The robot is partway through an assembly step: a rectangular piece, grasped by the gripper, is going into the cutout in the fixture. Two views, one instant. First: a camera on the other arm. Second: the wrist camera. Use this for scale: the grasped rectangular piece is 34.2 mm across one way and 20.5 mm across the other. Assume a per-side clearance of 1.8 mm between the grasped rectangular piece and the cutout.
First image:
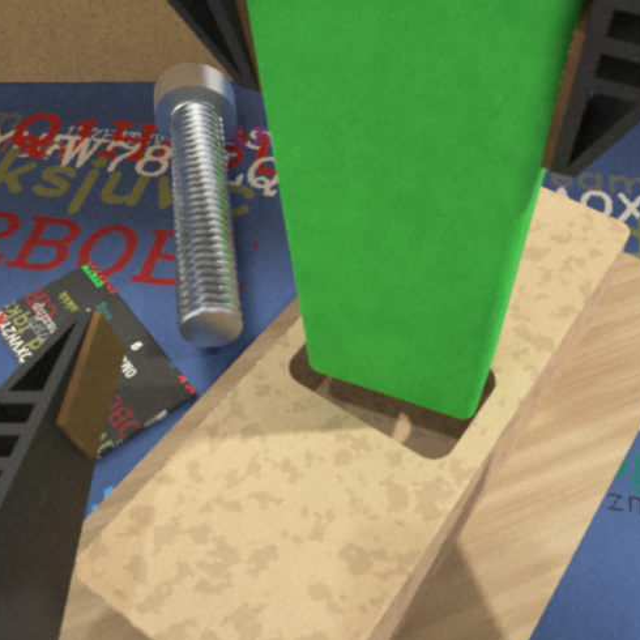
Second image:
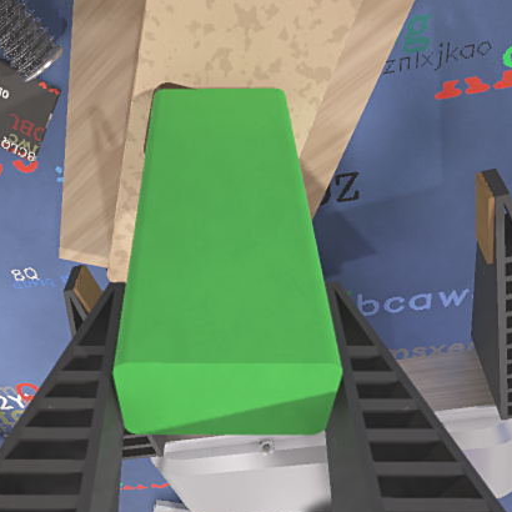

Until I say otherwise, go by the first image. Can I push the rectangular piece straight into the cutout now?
Not yet. Swing the rectangular piece's tail end 3° away from the viewer, pivoting on its tip. Turn it 14° clockwise, as seen from its tail end. Move the rectangular piece 3 mm to the left and 4 mm toward the viewer. Then push it straight in.
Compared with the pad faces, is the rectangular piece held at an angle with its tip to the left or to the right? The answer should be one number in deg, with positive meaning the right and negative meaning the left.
0
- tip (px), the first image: (404, 351)
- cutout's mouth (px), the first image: (391, 373)
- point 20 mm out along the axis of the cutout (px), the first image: (390, 313)
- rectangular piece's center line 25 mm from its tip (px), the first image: (408, 275)
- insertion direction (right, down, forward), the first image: [-0.01, 0.56, 0.83]
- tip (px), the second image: (218, 126)
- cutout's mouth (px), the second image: (214, 137)
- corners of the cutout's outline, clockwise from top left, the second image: (155, 78), (294, 113), (266, 188), (141, 160)
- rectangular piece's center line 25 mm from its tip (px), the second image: (220, 179)
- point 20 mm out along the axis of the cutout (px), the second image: (212, 176)
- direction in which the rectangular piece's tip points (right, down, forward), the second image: [0.02, -0.74, 0.68]
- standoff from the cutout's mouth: 2 mm
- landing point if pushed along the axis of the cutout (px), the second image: (219, 122)
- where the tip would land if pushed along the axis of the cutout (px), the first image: (404, 357)
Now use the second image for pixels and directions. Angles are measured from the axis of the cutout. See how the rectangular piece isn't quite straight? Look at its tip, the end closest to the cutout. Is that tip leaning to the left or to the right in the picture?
Left
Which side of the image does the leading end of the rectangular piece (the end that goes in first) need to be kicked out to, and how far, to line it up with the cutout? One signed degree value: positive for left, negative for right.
-2°
